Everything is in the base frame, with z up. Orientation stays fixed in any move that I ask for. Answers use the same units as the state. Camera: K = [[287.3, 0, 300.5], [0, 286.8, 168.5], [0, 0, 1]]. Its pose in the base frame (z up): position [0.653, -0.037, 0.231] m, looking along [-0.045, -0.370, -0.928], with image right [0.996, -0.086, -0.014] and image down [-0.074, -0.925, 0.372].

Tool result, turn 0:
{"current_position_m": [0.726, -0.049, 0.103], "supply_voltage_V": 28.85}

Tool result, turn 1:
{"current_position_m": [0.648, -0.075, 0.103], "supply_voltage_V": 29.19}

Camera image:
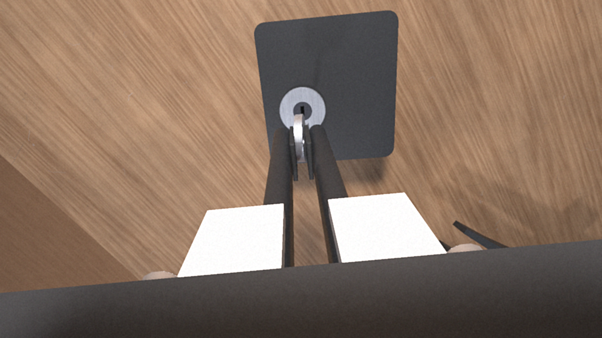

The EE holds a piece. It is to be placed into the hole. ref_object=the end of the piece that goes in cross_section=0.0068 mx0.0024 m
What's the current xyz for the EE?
[0.648, -0.075, 0.103]
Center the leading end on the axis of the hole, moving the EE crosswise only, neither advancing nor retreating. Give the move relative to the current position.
[-0.003, 0.005, 0.000]
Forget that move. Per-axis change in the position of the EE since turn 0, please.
[-0.078, -0.026, 0.000]
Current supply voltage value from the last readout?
29.19 V
